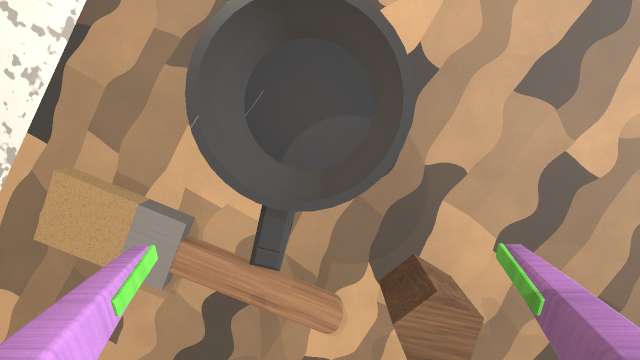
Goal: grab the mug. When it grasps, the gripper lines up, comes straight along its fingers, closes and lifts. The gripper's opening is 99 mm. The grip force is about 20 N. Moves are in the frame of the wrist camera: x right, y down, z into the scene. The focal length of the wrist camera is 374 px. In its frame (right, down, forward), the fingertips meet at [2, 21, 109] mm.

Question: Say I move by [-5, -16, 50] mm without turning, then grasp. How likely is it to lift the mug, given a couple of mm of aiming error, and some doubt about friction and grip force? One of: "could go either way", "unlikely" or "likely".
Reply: likely
